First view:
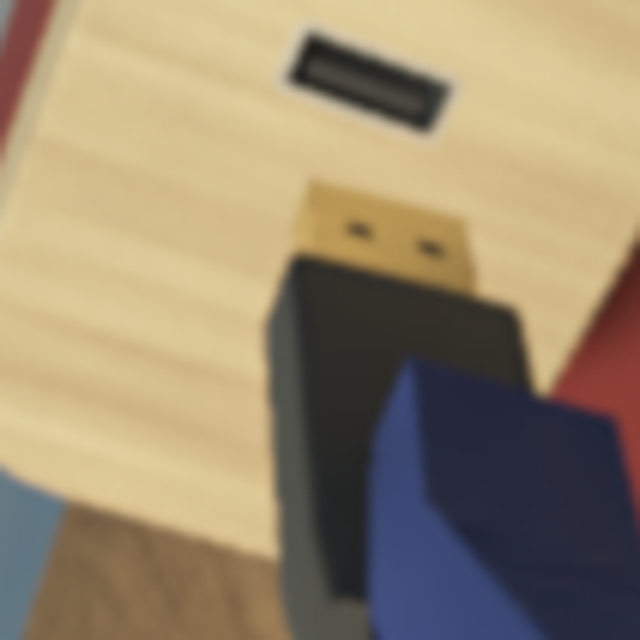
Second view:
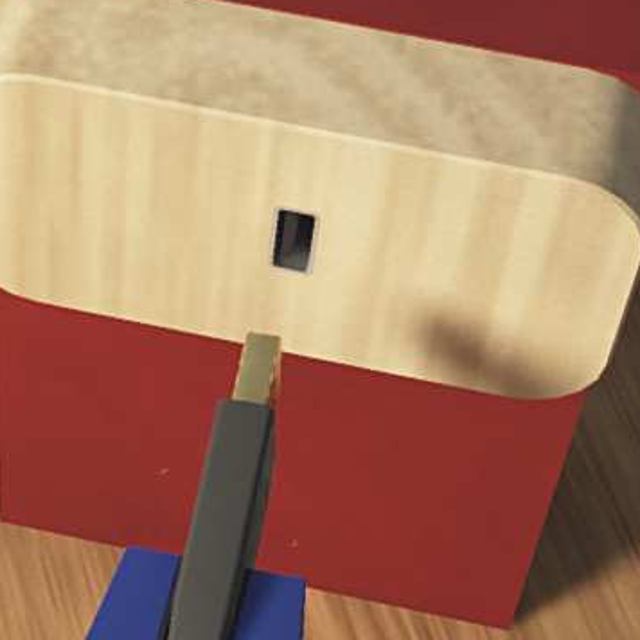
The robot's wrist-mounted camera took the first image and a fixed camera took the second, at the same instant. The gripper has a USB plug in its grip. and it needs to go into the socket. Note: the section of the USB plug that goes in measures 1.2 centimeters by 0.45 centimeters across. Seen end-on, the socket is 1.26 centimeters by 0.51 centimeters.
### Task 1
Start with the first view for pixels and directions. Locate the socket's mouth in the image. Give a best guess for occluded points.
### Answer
(369, 83)
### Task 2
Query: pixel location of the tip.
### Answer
(379, 222)
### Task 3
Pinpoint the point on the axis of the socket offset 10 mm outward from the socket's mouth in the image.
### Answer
(372, 149)
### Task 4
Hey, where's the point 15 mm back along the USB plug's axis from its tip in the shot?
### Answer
(395, 342)
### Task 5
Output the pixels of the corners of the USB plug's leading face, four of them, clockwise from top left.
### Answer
(308, 175), (467, 217), (446, 268), (289, 228)
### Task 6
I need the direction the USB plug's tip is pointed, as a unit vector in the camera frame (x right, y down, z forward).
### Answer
[-0.10, -0.66, 0.74]
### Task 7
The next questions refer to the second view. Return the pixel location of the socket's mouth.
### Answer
(293, 241)
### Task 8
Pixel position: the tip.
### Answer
(264, 358)
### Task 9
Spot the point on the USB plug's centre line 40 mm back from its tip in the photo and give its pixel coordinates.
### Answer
(206, 623)
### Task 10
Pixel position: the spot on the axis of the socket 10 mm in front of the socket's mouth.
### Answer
(279, 297)
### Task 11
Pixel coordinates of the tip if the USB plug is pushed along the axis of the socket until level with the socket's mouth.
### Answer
(293, 242)
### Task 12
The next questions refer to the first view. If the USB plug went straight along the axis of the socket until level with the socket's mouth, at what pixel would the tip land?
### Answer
(372, 85)
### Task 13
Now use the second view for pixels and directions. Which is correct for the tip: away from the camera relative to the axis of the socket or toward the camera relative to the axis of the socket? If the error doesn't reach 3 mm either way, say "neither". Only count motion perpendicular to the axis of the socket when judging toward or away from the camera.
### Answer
neither
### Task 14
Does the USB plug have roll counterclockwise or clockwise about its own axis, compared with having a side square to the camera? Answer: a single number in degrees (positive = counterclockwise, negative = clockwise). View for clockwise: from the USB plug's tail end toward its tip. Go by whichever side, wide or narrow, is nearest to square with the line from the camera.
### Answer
+6.9
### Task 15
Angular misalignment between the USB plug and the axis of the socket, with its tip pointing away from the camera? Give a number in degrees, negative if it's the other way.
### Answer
-2.5
